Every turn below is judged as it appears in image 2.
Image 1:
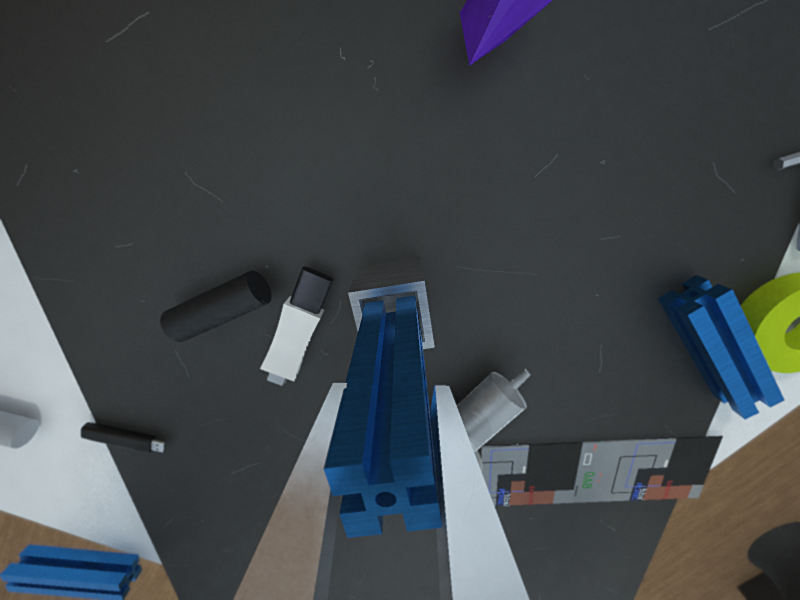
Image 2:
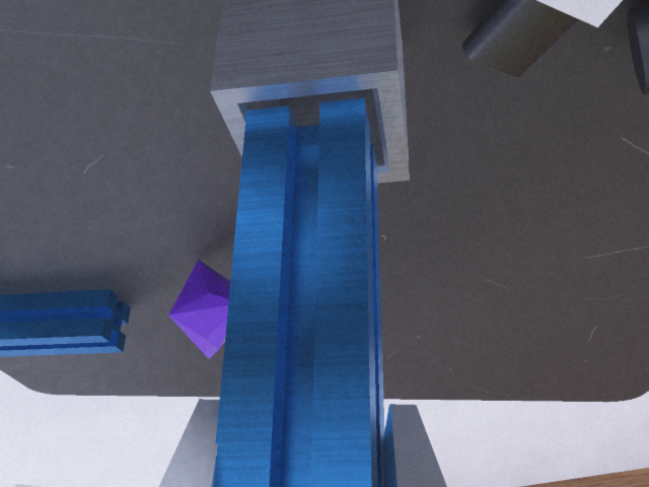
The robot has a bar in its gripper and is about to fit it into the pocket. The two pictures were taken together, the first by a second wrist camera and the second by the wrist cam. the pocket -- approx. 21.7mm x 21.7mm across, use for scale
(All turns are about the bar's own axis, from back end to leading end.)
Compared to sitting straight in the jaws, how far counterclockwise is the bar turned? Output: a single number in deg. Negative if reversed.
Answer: 11

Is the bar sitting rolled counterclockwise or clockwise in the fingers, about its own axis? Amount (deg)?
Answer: Counterclockwise, 11°

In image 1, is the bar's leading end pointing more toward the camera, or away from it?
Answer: Away
